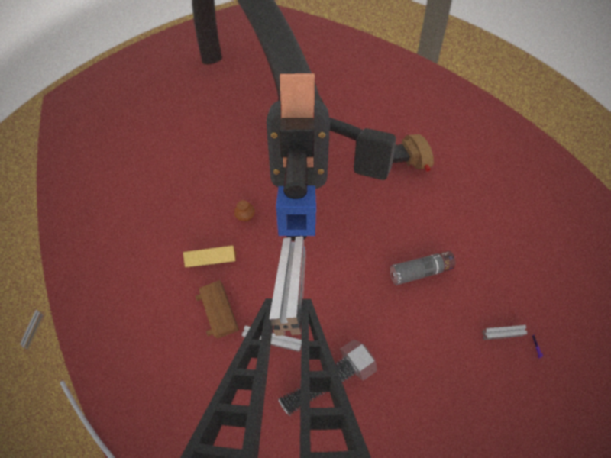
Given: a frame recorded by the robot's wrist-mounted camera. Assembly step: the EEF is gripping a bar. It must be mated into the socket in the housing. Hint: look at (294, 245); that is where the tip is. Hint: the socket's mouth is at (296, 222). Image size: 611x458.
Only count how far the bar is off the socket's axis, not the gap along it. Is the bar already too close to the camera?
Yes
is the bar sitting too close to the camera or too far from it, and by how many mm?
too close to the camera, 4 mm
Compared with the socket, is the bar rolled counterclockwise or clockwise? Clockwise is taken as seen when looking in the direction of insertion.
Counterclockwise
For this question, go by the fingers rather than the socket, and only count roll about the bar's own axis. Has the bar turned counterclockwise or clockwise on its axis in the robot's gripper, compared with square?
Counterclockwise
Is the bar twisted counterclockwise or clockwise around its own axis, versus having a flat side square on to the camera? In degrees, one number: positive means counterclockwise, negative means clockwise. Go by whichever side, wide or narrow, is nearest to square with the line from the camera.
16
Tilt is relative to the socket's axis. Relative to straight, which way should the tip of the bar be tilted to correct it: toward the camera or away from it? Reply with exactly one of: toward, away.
toward
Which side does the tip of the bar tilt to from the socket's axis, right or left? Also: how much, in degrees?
3° right
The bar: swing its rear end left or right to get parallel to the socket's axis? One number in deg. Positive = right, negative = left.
3
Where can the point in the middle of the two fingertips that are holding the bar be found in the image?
(288, 303)
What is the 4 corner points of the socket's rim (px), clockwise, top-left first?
(285, 214), (306, 214), (306, 229), (286, 229)
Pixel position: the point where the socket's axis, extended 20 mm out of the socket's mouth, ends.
(295, 246)
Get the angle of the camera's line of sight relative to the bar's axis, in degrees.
34
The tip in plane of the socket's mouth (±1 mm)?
No
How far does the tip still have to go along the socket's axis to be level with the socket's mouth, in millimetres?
23 mm
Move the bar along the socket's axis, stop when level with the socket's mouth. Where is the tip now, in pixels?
(295, 217)
